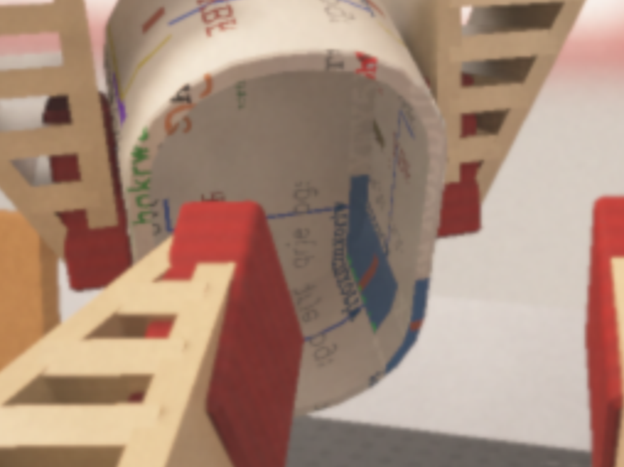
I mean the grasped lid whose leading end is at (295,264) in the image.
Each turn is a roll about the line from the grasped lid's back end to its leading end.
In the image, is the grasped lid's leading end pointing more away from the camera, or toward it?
Toward
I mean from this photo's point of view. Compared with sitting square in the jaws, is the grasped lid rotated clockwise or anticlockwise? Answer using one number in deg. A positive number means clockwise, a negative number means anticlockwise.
0
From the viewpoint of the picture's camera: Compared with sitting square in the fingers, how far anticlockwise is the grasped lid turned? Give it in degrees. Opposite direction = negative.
0
